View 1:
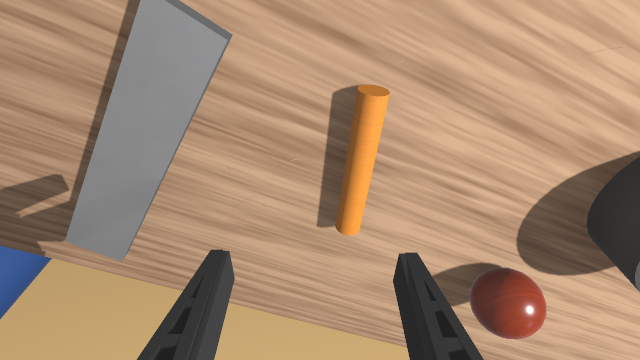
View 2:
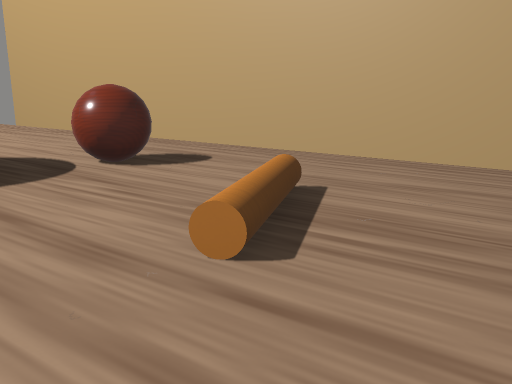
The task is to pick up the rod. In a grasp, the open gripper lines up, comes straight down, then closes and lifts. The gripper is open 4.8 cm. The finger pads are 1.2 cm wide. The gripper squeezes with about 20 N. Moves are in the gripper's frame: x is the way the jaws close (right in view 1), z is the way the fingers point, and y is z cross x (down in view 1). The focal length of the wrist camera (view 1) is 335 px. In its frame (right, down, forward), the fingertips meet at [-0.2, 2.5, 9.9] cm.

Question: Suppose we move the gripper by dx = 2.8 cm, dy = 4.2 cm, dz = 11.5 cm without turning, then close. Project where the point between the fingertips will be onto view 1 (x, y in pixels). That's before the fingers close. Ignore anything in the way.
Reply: [359, 169]

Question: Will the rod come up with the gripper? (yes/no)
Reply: yes

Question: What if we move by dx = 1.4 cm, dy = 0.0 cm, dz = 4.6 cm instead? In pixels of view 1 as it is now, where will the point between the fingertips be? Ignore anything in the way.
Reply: [349, 177]

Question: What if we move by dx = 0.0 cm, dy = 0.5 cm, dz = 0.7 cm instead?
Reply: [314, 257]

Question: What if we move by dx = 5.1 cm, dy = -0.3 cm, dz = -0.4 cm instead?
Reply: [494, 274]

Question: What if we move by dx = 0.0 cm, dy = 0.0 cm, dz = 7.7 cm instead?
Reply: [316, 140]

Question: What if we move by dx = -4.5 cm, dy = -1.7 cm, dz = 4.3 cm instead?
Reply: [194, 140]

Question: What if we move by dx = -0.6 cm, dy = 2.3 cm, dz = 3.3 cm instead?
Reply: [299, 239]

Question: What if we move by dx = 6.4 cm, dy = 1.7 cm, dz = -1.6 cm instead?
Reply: [535, 351]
